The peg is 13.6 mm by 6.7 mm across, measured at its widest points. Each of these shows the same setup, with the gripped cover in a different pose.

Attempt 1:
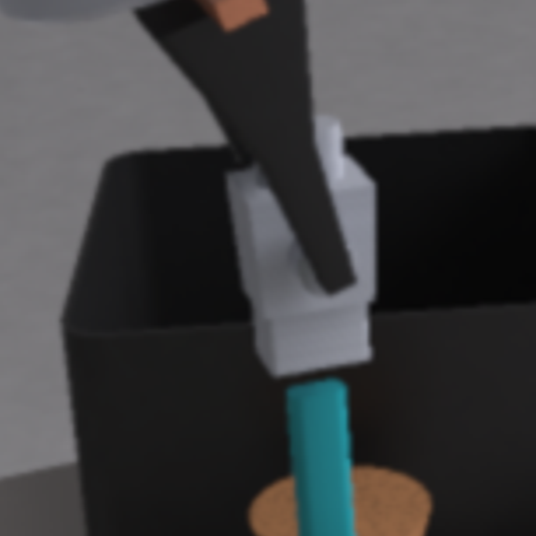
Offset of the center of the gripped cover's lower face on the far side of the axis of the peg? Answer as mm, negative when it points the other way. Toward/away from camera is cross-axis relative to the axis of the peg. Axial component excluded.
0.0
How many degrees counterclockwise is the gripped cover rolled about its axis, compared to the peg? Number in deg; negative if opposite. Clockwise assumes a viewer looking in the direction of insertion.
0
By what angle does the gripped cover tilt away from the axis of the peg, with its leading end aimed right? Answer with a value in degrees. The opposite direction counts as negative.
0
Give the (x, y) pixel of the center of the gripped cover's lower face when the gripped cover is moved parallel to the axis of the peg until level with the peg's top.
(315, 388)

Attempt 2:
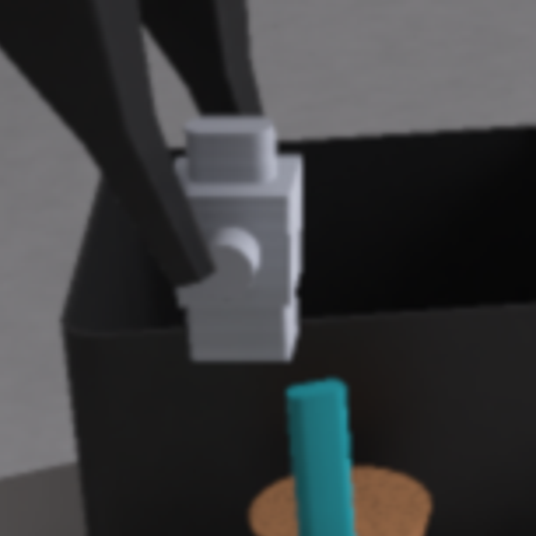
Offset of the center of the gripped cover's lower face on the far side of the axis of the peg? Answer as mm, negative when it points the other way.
9.2
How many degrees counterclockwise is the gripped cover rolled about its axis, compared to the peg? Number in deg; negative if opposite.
-22
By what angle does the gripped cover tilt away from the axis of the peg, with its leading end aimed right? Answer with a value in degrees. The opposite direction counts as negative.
-1
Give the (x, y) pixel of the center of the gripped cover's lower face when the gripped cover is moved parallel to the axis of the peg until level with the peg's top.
(247, 378)

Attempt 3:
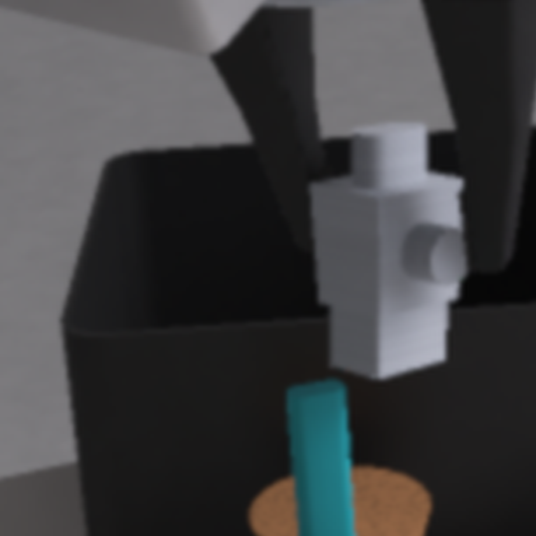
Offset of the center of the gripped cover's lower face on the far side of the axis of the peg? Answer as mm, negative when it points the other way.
4.1
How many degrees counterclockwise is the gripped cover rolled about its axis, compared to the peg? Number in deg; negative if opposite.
28
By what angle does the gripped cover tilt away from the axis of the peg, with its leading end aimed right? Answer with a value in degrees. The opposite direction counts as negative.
-4
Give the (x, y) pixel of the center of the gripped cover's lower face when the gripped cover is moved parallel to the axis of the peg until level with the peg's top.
(389, 376)

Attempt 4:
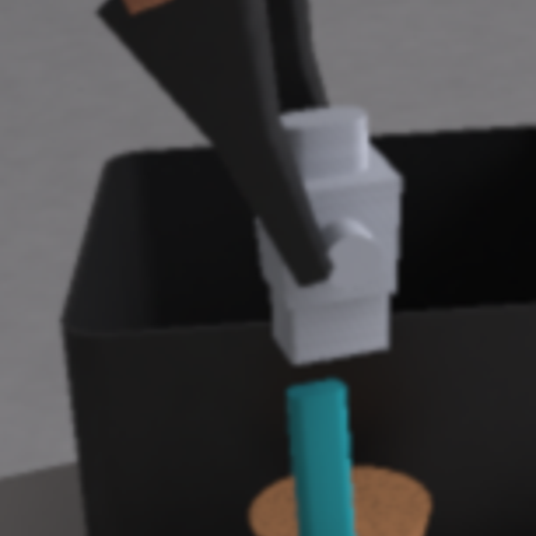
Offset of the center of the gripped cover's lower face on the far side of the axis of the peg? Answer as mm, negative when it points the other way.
1.4
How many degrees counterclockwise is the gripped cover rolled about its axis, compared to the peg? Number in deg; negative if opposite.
2
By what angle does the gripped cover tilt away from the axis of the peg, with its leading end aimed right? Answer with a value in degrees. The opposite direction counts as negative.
-2
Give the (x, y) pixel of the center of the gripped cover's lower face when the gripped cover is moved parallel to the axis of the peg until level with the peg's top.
(333, 385)

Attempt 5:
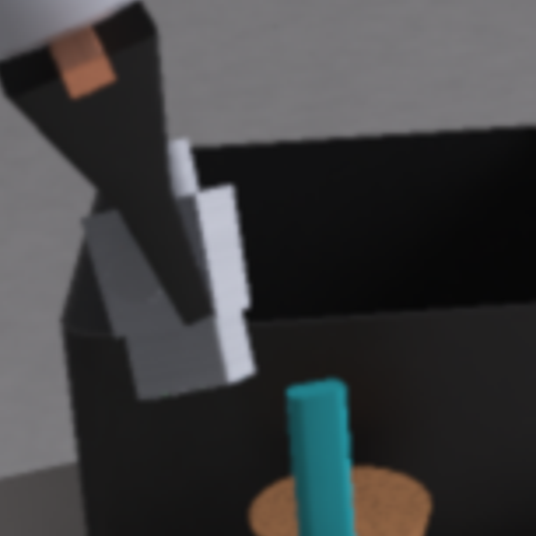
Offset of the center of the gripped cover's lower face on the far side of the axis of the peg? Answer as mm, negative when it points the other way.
-4.5
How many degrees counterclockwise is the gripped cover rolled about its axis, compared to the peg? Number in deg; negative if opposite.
-32
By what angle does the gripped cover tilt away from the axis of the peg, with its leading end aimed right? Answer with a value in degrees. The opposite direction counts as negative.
7
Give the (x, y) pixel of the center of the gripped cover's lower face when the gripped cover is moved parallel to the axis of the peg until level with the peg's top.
(199, 407)

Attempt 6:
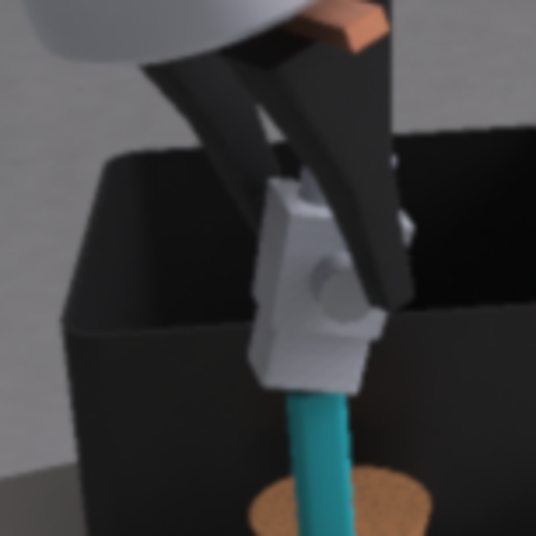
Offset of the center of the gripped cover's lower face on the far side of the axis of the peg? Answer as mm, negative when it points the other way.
-0.7
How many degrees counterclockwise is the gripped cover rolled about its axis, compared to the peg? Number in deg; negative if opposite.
-2
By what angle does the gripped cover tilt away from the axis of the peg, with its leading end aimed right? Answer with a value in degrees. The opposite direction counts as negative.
-16
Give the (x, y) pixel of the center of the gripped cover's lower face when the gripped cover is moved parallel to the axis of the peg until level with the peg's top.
(303, 391)
